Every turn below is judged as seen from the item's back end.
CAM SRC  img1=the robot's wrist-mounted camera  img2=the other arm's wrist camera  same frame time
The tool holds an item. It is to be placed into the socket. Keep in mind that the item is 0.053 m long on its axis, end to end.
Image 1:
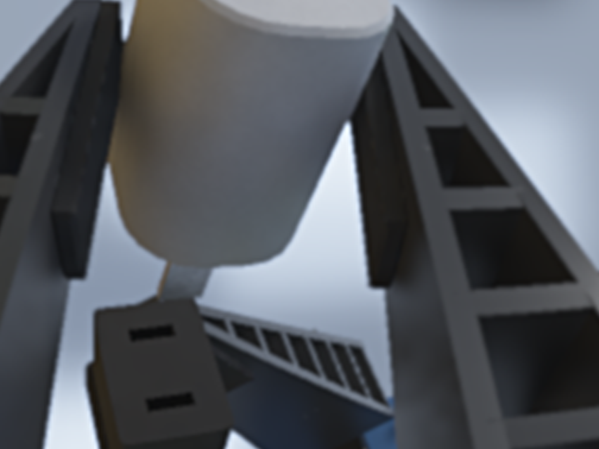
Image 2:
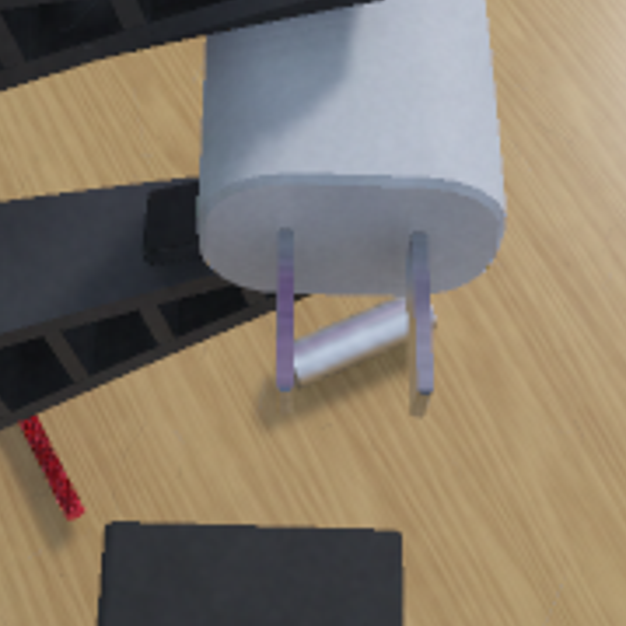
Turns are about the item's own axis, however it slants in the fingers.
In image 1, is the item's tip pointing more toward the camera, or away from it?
Away

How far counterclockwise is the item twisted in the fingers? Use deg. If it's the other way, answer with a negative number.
+16

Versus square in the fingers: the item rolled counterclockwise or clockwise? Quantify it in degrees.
16 deg counterclockwise
